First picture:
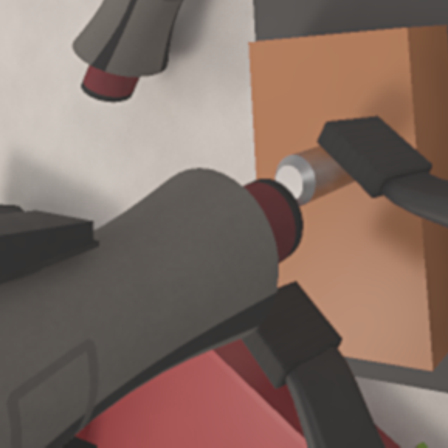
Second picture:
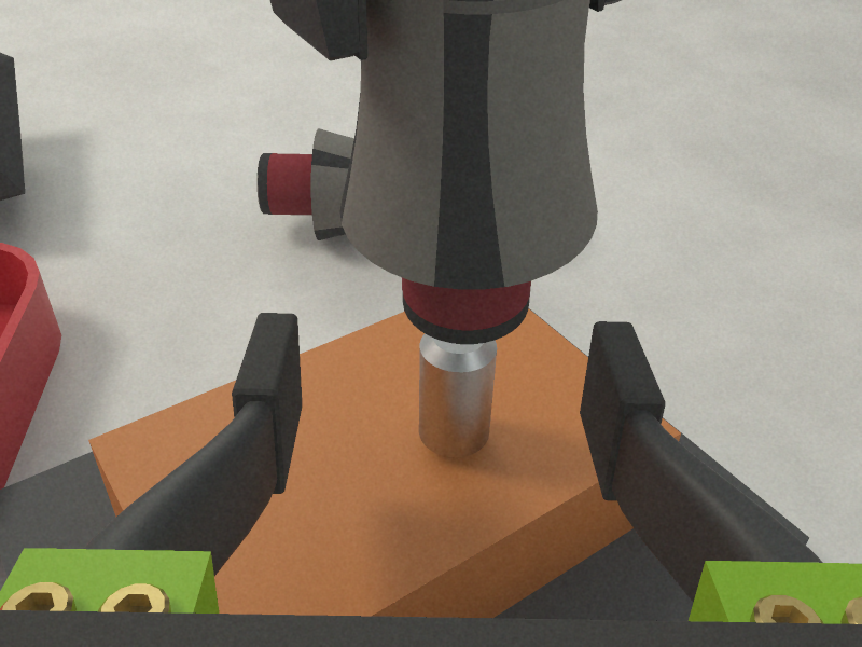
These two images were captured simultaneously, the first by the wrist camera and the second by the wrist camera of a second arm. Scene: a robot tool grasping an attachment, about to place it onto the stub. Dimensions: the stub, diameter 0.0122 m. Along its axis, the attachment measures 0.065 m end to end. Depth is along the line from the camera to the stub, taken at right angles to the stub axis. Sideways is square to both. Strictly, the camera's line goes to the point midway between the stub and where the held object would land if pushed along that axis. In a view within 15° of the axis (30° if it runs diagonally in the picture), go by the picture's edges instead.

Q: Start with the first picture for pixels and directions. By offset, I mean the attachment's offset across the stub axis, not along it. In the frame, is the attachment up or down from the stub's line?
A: It's down from the line in the frame.
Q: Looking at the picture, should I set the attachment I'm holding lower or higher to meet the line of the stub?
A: higher
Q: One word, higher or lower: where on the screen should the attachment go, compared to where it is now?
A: higher
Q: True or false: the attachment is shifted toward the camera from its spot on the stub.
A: True
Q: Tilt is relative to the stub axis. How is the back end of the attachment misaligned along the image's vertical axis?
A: Tilted down
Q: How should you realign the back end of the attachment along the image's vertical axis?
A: Tilt it up
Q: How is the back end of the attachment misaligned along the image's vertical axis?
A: Tilted down
